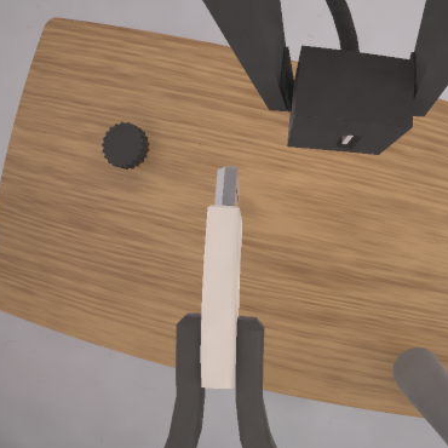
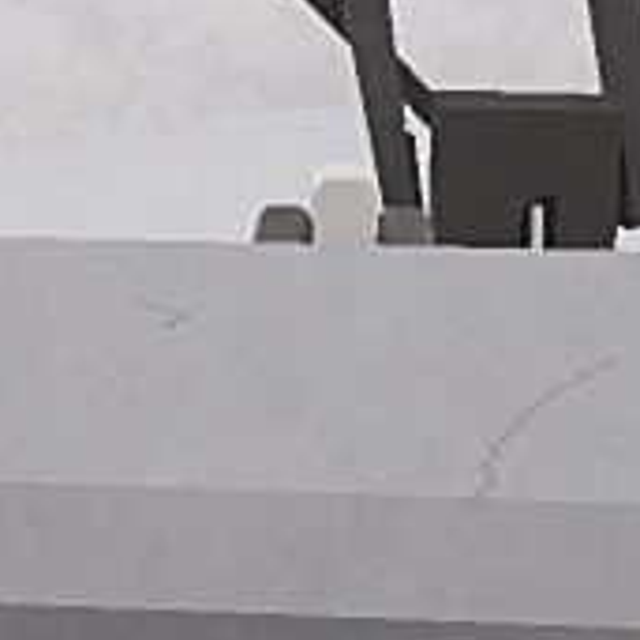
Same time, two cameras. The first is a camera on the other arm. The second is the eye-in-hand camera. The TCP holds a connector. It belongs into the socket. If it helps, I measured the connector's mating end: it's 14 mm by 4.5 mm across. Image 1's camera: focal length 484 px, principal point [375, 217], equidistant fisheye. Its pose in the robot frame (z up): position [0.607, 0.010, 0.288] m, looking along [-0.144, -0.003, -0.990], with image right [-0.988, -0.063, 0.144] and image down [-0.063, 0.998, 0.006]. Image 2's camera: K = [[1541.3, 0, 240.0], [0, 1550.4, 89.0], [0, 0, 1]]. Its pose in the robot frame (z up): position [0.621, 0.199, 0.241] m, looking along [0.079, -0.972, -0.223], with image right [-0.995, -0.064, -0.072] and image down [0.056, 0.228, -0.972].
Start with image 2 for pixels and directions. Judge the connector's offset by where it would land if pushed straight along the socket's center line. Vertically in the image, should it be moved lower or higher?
Lower
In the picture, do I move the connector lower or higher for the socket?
Move it lower in the picture.
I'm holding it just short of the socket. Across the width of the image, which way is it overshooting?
To the left.
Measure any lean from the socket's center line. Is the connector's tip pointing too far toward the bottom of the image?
Yes
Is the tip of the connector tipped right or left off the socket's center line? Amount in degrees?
left, 1°
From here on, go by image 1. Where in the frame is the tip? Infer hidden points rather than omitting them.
[229, 176]
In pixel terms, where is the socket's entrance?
[347, 142]
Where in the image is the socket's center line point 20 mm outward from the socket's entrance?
[342, 221]
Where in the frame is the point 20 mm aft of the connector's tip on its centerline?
[223, 262]
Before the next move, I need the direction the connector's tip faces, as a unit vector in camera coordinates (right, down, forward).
[0.00, -0.97, 0.24]
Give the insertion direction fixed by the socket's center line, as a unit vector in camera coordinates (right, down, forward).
[0.05, -1.00, 0.08]
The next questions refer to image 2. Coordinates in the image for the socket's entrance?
[537, 246]
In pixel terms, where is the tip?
[338, 223]
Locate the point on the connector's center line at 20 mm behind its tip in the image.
[340, 234]
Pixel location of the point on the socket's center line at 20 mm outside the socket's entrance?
[556, 286]
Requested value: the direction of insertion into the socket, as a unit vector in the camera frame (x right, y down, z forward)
[0.07, -0.15, 0.99]
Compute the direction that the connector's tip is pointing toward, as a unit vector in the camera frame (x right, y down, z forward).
[0.05, 0.02, 1.00]
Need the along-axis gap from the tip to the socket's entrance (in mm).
11.7 mm
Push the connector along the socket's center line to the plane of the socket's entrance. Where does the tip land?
[339, 203]
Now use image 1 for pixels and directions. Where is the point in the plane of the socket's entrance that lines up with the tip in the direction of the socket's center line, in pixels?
[234, 126]
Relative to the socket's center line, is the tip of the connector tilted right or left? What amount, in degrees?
left, 1°
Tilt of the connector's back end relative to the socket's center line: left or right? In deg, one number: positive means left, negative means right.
-1
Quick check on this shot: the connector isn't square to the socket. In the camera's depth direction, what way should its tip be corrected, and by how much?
Toward the camera, 10°
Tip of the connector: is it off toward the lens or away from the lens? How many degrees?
Away from the lens, 10°
